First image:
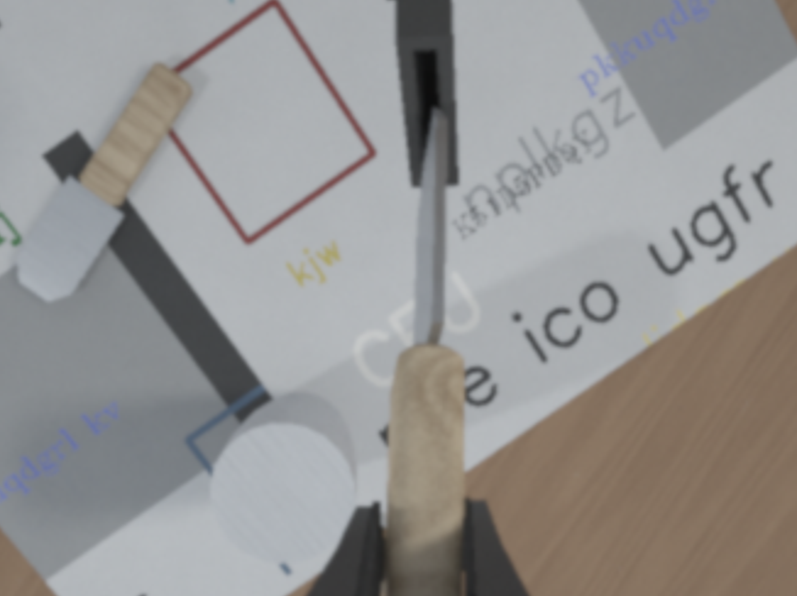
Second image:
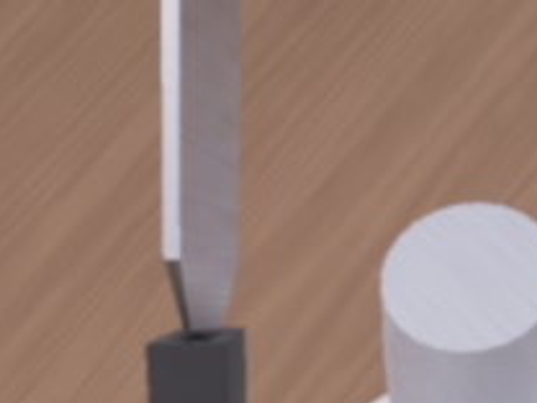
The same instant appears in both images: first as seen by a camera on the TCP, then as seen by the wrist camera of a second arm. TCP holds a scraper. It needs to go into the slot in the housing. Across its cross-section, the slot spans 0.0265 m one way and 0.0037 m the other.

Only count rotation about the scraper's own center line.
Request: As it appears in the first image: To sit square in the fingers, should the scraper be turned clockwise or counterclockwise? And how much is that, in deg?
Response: Counterclockwise, 11 degrees
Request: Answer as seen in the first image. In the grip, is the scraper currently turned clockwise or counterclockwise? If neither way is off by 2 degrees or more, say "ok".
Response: Clockwise
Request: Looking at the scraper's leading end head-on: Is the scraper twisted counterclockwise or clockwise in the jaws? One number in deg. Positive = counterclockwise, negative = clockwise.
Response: 11
